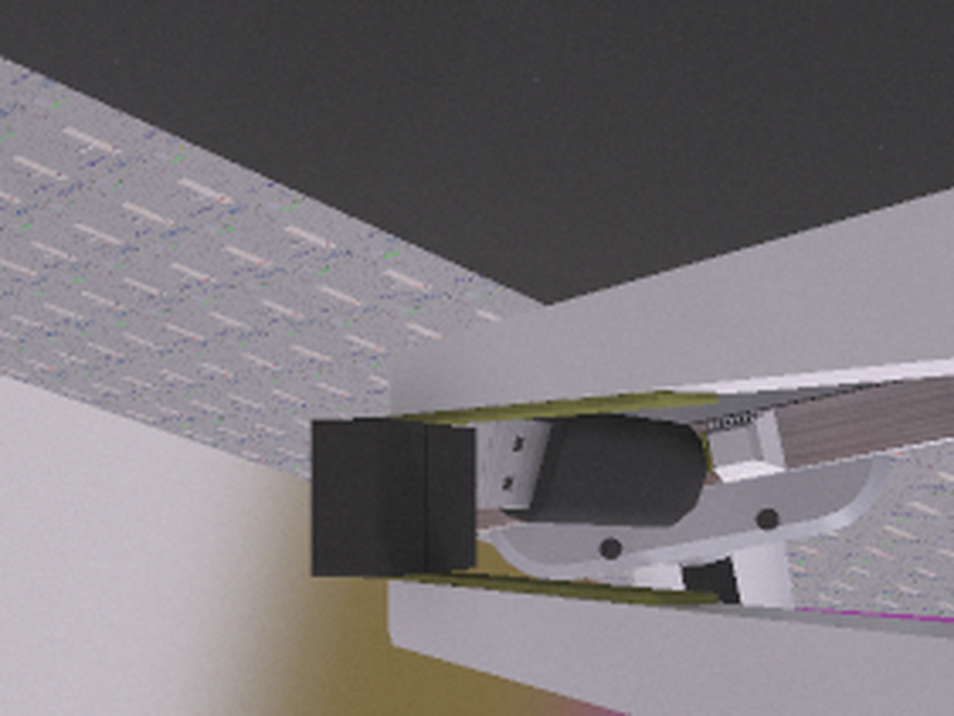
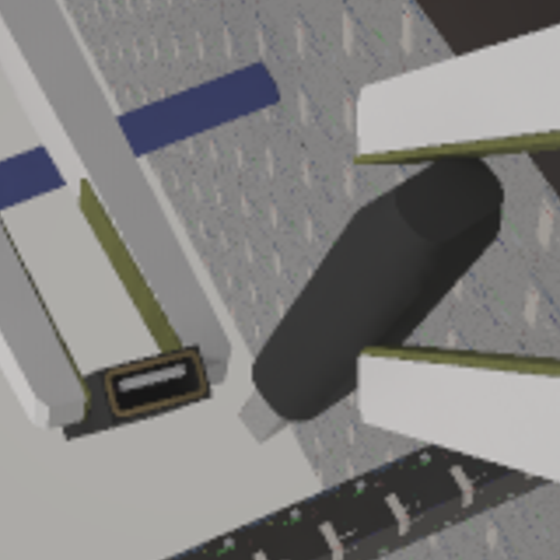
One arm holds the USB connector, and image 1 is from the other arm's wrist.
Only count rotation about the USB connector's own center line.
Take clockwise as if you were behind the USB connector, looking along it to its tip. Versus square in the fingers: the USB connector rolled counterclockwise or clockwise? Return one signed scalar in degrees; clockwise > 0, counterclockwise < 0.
-31
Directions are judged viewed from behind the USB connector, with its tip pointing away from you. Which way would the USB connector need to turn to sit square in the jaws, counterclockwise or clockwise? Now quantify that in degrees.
clockwise, 31 deg
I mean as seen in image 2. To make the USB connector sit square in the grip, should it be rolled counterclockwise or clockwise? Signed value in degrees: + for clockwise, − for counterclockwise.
31
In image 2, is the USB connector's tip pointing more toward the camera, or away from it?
away
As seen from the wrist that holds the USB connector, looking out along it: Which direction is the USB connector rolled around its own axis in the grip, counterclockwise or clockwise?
counterclockwise
